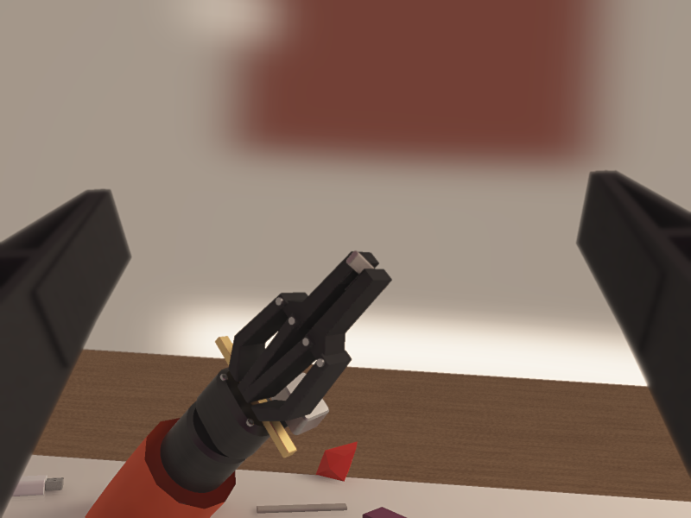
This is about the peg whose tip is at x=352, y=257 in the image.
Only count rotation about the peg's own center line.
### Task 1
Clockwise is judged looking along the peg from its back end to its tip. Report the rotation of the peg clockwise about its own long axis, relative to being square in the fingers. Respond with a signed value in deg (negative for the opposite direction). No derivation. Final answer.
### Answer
12
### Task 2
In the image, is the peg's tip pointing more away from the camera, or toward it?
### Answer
toward
